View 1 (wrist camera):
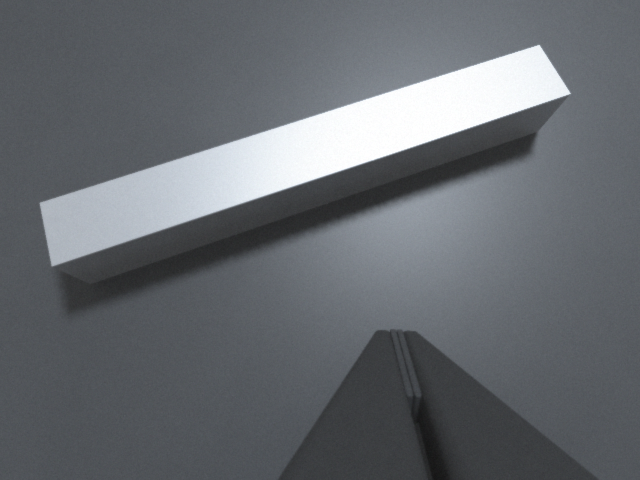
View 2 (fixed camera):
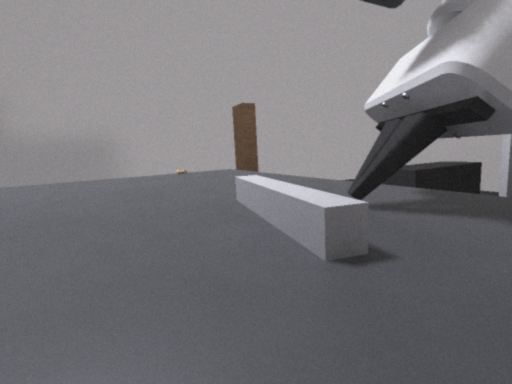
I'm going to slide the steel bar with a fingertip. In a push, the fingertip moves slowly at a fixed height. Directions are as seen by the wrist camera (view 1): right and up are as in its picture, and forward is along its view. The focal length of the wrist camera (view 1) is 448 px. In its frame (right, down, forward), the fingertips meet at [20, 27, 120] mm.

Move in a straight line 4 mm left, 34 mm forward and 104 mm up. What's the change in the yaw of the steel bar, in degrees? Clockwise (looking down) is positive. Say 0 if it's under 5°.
-40

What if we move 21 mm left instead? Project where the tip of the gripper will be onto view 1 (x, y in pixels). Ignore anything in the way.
[315, 341]
